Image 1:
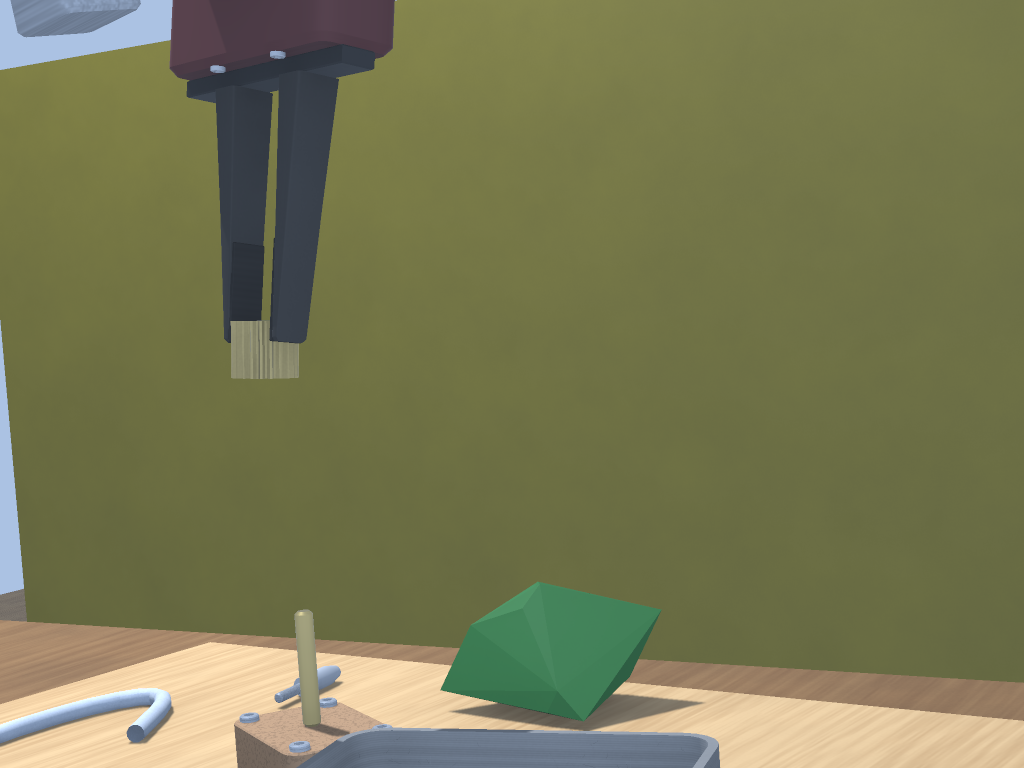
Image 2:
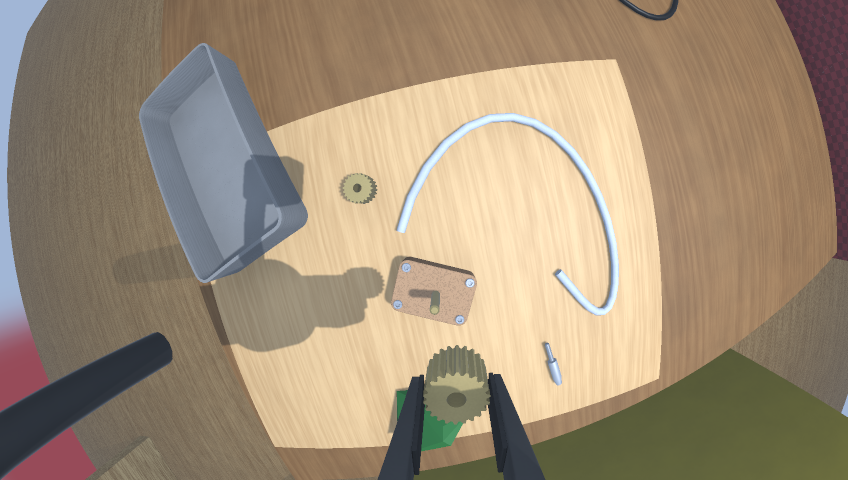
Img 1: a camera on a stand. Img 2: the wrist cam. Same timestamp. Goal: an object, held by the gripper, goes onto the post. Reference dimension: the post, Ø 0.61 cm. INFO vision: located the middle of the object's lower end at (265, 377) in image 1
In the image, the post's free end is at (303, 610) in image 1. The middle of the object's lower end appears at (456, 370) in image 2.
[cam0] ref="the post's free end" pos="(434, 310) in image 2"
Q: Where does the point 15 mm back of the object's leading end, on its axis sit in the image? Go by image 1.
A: (264, 332)
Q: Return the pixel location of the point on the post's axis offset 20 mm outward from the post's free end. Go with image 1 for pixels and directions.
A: (298, 551)
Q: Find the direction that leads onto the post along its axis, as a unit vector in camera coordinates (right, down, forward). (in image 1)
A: [0.07, 1.00, 0.06]
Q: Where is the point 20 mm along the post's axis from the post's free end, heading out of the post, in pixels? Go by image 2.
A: (433, 321)
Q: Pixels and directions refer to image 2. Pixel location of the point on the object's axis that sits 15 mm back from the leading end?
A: (456, 393)
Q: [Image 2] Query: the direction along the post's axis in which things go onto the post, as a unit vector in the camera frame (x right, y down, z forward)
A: [0.07, -0.11, 0.99]
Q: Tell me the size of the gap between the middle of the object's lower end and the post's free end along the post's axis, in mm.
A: 77.6 mm
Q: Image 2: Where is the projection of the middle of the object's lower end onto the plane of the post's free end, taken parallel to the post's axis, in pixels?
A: (451, 309)
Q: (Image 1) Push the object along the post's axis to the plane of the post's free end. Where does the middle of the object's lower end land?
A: (283, 608)
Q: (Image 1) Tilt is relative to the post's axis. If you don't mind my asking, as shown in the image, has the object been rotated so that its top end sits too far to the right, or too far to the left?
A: Its top end sits 4° too far to the right.
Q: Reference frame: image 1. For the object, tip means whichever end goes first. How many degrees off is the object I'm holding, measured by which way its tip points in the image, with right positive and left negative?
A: -4°
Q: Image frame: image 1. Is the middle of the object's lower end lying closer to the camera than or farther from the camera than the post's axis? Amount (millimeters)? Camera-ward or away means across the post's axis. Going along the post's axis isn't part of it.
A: Farther, 8.2 mm
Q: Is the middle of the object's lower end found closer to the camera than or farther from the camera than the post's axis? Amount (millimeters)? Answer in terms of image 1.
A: Farther, 8.2 mm
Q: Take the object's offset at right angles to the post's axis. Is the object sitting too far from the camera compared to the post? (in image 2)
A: No
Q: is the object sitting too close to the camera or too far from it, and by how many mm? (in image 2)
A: too close to the camera, 0.7 mm
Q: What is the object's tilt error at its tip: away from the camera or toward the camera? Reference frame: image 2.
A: The tip is off by 4° toward the camera.
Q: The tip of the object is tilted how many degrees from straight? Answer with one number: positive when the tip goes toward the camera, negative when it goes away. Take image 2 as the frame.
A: +4°
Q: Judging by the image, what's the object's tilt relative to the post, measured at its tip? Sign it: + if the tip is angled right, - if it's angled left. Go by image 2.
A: 2°
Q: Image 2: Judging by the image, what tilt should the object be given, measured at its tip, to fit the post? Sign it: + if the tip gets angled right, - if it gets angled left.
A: -2°
